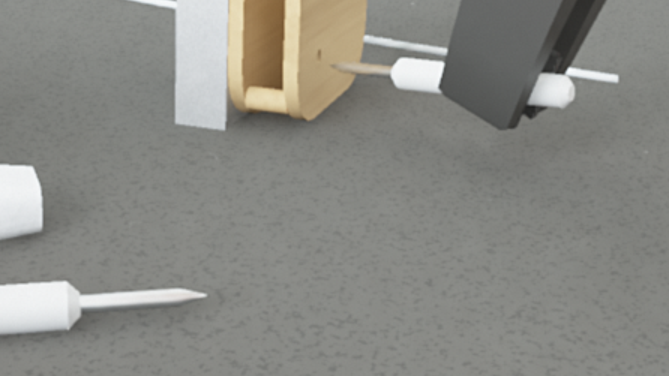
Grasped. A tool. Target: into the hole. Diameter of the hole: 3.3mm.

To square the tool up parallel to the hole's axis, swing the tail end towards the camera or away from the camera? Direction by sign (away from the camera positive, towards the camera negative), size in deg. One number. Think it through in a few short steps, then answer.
If it were straight, the tool would be seen about 75° from end-on
It's seen about 55° from end-on
Its tail end leans 75 - 55 = 20° towards the camera, so its tip points away from the camera
=> 20

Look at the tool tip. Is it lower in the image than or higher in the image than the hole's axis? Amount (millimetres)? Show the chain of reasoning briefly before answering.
Tip at (329, 65), hole at (319, 55)
Gap along the axis ≈ 2.2 mm
Pushed straight in, it lands at (319, 64)
Its miss has a component of 8.1 px down in the image
Scale that way ≈ 4.37 px/mm
Offset = 8.1 / 4.37 = 1.9 mm
=> lower, 1.9 mm

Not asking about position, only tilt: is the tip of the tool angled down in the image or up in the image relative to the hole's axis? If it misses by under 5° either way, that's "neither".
neither
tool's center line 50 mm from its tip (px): (524, 87)
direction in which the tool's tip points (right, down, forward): [-0.89, -0.12, 0.44]
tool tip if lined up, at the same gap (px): (328, 57)
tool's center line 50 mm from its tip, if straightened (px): (544, 92)
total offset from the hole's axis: 2.3 mm
